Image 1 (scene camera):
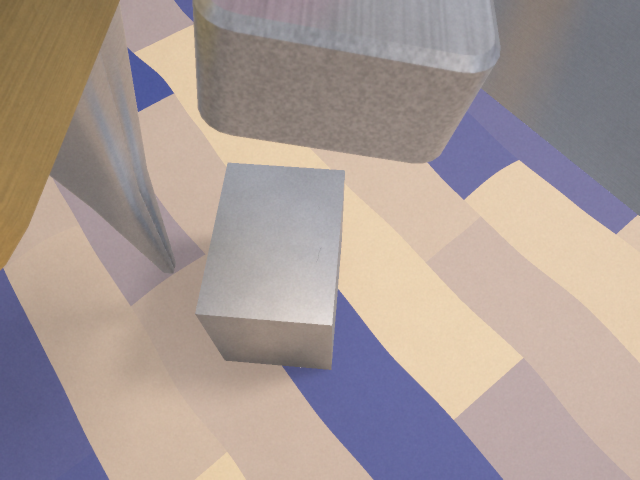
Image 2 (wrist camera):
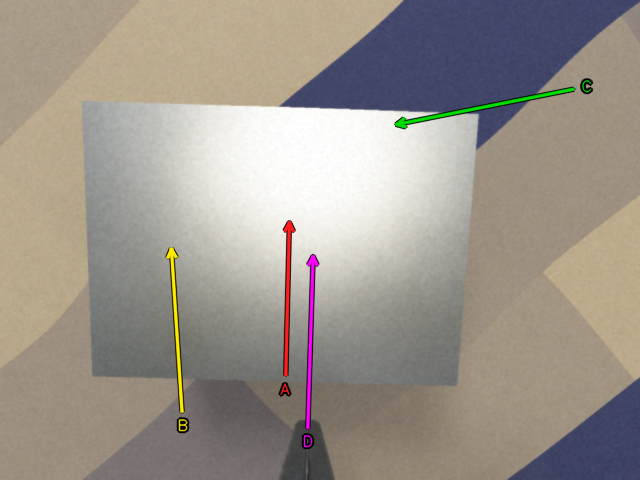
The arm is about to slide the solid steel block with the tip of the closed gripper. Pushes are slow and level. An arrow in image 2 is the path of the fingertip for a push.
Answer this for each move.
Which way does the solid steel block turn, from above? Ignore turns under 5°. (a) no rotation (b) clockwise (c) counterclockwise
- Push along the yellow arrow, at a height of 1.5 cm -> b
